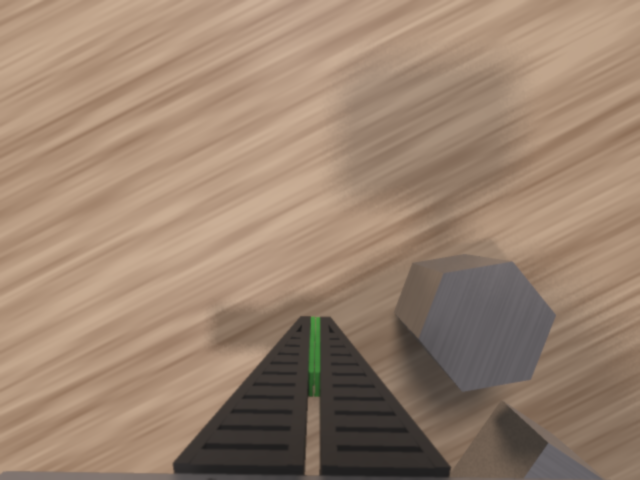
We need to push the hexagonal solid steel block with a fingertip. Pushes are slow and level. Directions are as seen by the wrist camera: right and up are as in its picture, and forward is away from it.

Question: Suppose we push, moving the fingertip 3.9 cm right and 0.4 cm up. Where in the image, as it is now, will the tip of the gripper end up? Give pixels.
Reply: (415, 315)

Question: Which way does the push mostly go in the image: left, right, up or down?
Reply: right

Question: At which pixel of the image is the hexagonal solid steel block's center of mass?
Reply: (463, 313)

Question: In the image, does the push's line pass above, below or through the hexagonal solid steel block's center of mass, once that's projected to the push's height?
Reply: Through it

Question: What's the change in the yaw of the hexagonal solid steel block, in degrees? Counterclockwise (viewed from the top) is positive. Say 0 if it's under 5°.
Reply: 0
